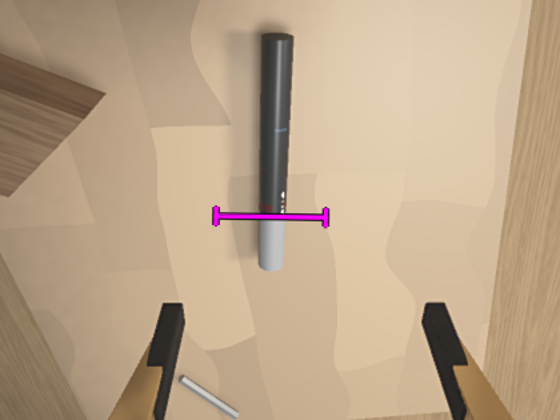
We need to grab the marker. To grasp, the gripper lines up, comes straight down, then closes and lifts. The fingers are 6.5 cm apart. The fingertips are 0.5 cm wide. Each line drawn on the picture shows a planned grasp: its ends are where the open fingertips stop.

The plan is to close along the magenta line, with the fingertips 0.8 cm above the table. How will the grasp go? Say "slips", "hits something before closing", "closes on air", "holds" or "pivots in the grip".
holds
